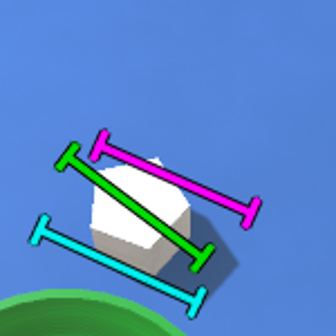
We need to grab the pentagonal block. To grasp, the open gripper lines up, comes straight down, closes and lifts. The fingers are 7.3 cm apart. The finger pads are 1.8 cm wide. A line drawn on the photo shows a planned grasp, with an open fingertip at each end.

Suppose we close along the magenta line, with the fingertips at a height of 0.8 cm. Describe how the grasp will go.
A finger catches its edge, and pushes it aside.
